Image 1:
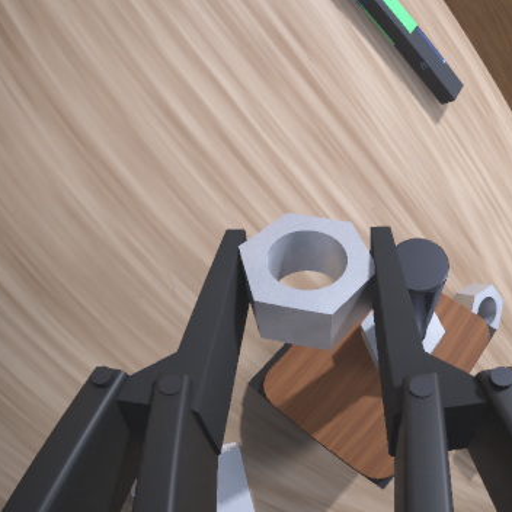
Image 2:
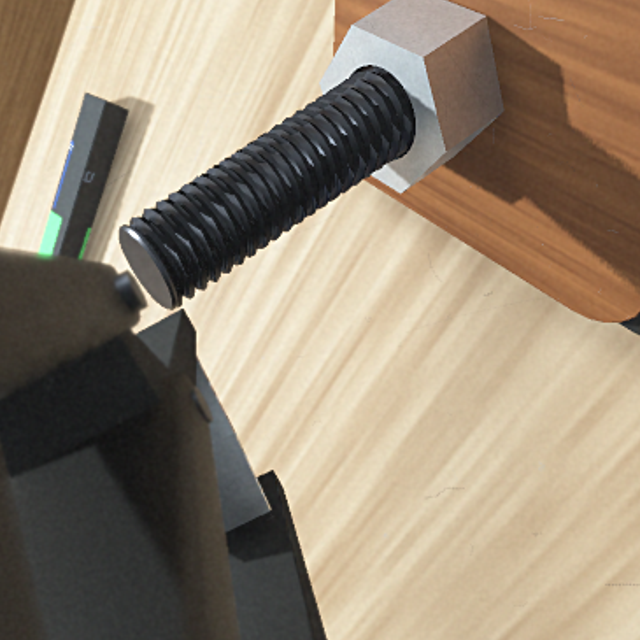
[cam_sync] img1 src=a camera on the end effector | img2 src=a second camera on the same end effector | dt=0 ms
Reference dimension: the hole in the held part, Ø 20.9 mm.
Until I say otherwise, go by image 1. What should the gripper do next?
Tilt the held part's rear end 5° left and 15° toward the camera, pivoting on its leading end. Shift the held part 32.8 mm right and 13.6 mm away from the camera. Then push it straight on.

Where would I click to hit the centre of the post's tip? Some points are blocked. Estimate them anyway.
(418, 263)

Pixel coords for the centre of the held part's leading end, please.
(307, 298)

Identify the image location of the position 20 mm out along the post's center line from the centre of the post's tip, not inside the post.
(426, 229)

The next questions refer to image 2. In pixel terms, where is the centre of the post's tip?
(144, 270)

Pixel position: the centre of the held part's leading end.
(231, 429)

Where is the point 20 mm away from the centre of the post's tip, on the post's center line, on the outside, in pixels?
(61, 326)

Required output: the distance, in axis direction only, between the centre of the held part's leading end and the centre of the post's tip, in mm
4.8

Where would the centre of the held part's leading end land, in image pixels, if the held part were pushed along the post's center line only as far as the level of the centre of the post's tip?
(249, 415)

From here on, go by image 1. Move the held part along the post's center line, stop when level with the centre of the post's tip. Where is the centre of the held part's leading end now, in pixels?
(309, 304)

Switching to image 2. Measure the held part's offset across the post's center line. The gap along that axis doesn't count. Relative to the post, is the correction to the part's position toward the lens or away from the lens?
Away from the lens

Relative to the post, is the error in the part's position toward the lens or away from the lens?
Toward the lens

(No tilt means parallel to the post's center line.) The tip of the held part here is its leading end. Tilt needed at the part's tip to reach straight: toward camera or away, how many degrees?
Away, 13°

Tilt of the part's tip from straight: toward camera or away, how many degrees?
Toward, 13°
